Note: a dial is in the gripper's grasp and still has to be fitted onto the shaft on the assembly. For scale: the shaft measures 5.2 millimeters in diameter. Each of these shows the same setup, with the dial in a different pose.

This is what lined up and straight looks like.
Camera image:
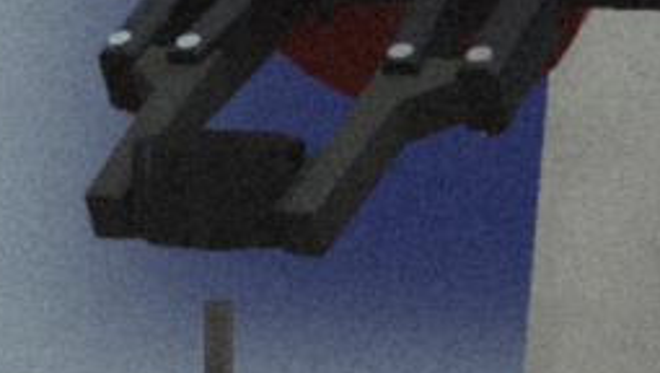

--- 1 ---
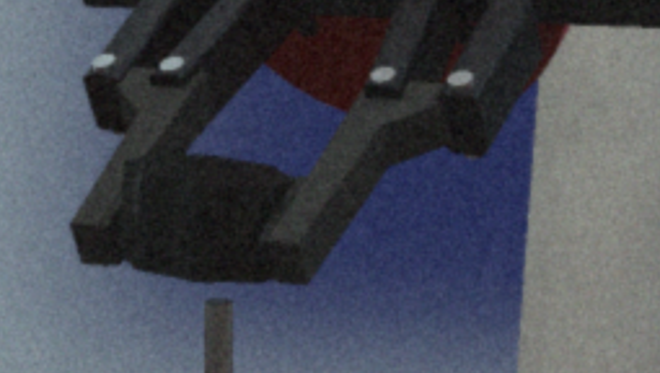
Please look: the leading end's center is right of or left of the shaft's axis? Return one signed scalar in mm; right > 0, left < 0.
-3.4

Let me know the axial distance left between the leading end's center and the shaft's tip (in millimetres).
5.6 mm

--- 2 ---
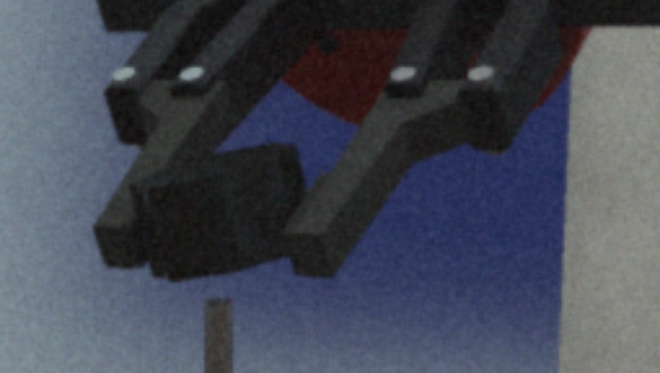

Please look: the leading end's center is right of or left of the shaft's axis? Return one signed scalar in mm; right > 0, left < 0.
3.0

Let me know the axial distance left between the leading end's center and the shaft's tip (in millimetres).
6.6 mm

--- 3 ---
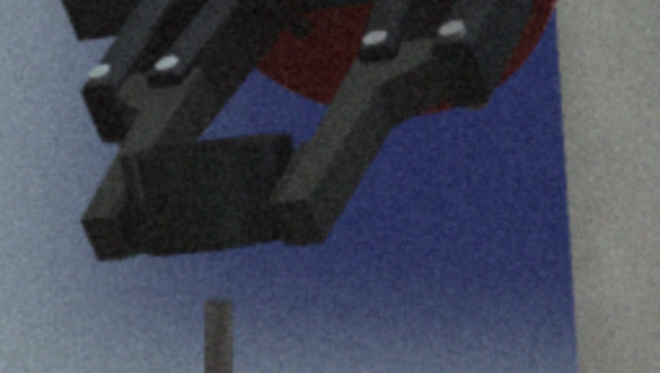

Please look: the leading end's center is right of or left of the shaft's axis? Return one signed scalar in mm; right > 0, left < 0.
0.1

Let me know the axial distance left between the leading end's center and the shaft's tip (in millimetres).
10.6 mm

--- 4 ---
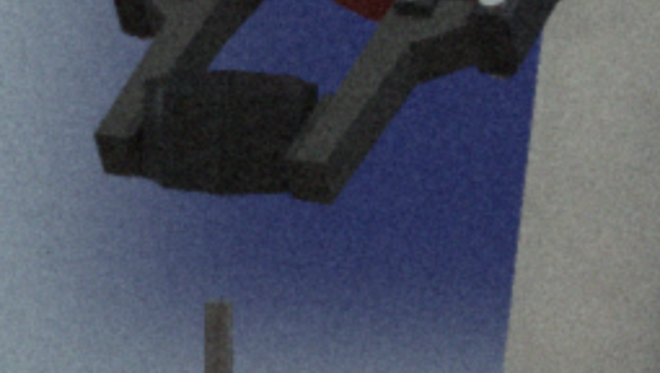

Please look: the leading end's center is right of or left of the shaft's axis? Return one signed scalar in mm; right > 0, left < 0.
1.5

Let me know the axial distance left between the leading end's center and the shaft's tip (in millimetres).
21.4 mm
